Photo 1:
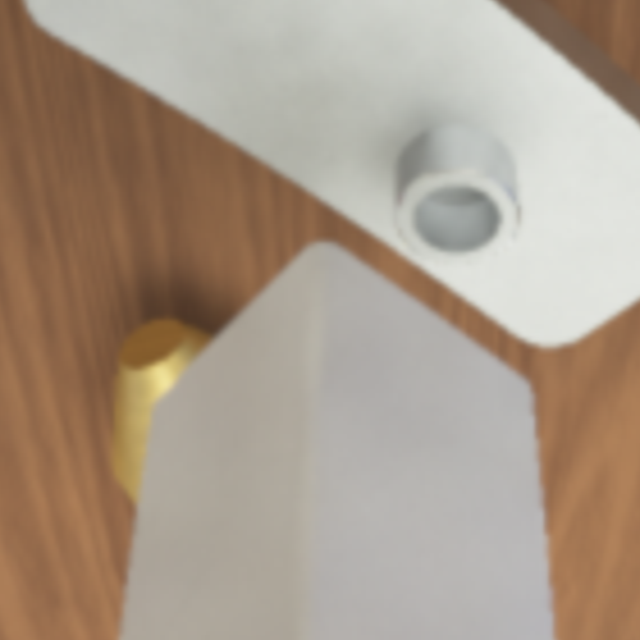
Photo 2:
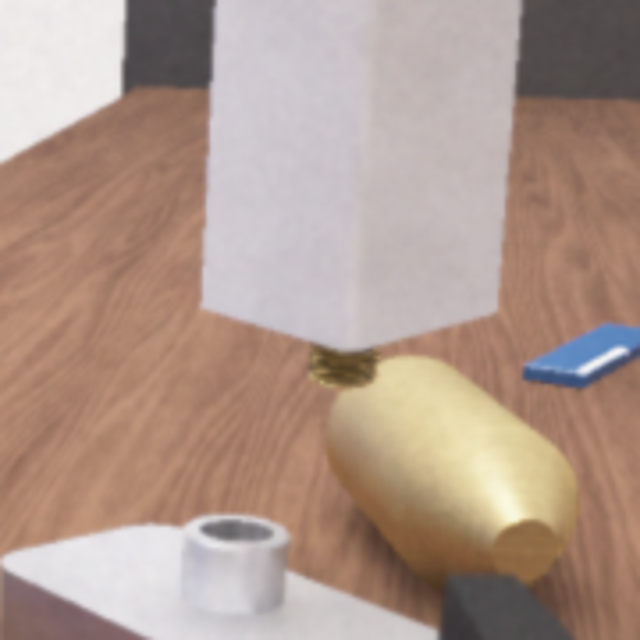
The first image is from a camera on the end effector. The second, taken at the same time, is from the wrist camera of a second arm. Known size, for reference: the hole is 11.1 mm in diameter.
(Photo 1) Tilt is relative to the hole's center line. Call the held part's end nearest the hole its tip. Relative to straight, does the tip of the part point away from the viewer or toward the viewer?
away

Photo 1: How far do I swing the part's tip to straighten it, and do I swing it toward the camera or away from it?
4.8°, toward the camera

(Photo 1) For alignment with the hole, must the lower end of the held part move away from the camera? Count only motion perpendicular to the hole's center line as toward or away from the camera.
yes

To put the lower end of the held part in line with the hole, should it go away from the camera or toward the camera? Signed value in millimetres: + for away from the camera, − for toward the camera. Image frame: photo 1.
1.3
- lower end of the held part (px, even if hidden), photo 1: (341, 339)
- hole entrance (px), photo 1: (457, 219)
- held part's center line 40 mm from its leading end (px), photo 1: (333, 611)
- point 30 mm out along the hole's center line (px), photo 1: (462, 383)
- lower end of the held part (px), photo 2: (342, 378)
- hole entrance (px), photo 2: (236, 530)
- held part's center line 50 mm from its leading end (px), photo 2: (365, 15)
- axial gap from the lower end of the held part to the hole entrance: 24.6 mm
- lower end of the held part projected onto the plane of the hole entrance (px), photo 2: (327, 541)
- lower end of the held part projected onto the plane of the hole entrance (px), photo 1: (349, 209)

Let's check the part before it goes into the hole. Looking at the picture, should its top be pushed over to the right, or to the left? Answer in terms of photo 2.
Right

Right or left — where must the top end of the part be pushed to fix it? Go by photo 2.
It must be pushed to the right.

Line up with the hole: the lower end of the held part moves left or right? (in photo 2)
left

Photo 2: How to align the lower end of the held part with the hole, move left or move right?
left
